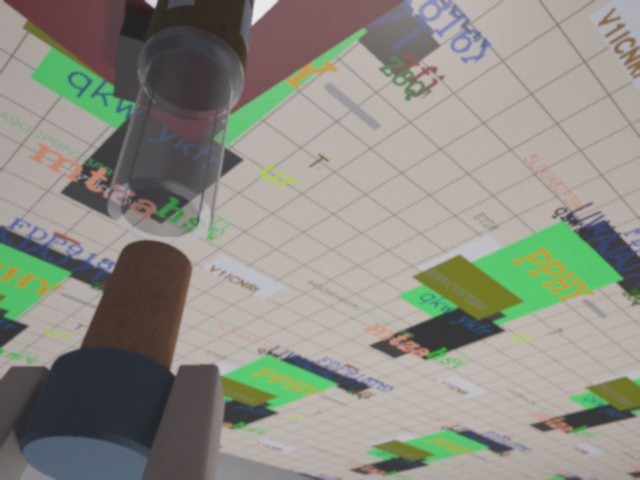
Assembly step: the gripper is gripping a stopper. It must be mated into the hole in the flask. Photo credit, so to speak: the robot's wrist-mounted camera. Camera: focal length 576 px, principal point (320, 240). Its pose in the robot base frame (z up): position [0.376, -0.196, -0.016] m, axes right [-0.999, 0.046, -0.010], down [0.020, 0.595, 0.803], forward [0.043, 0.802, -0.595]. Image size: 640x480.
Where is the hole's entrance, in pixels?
(160, 214)
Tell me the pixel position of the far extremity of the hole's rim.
(155, 235)
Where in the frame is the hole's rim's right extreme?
(199, 222)
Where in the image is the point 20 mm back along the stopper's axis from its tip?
(131, 340)
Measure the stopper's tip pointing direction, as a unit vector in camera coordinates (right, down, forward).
[0.05, -0.72, 0.69]
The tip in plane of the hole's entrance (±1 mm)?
No
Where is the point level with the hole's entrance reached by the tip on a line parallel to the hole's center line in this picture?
(165, 222)
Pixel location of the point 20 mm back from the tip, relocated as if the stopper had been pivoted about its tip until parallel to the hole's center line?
(138, 346)
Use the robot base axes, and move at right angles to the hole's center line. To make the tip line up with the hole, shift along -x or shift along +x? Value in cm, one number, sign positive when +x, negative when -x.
+0.02
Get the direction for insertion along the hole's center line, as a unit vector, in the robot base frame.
[0.00, 0.00, -1.00]
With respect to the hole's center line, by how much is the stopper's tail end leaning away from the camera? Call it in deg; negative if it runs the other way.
-6
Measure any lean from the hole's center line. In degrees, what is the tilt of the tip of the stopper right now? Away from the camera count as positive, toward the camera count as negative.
+6°
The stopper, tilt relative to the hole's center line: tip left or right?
Right
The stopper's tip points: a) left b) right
b
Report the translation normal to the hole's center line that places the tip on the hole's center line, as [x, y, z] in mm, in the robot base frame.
[0.2, -3.3, 0.0]
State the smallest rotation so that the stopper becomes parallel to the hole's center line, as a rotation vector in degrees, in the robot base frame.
[-7, -2, 0]
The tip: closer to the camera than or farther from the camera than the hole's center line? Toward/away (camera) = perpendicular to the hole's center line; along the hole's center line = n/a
Farther
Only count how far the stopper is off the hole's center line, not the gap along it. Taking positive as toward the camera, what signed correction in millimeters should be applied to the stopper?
+2.9 mm
